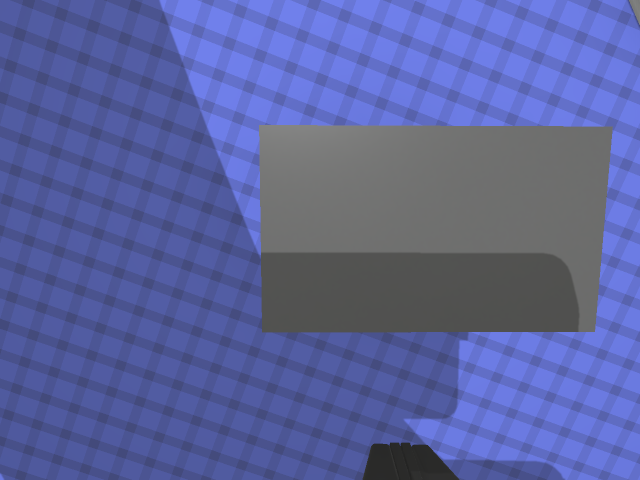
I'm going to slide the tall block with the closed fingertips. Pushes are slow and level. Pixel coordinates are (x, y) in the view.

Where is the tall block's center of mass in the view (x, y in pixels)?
(390, 205)

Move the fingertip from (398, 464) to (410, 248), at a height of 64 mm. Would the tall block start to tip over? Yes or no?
Yes
